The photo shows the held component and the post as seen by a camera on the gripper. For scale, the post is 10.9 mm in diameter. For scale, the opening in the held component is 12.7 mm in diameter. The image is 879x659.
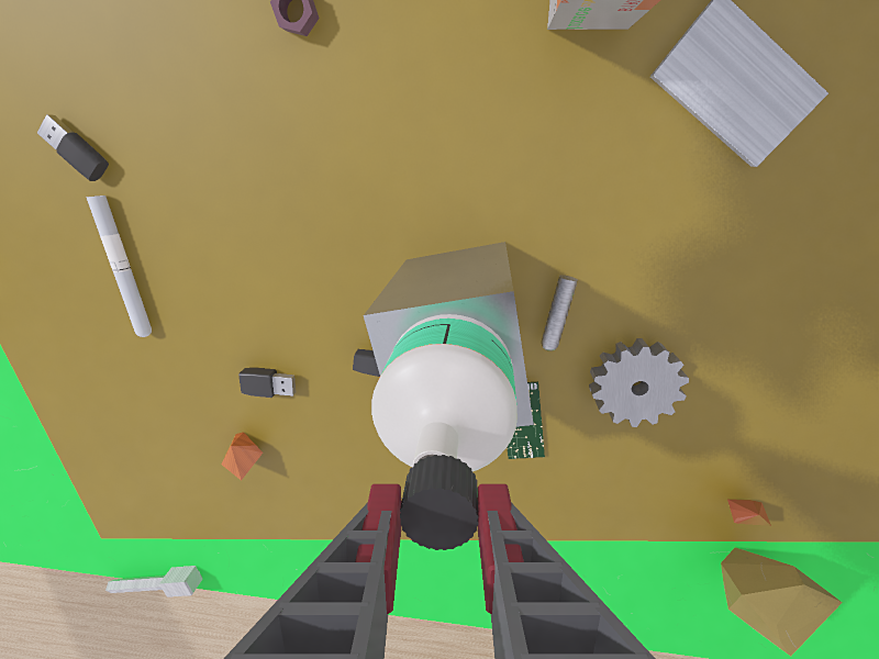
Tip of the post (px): (433, 469)
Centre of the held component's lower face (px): (441, 484)
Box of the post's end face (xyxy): [412, 451, 455, 486]
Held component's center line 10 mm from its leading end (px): (438, 515)
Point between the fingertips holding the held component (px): (439, 503)
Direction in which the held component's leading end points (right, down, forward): [0.06, -0.35, 0.93]
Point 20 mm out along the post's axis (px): (422, 534)
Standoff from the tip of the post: 4 mm
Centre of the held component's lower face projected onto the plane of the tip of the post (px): (443, 471)
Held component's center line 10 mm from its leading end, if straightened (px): (436, 516)

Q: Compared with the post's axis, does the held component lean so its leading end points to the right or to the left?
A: Left
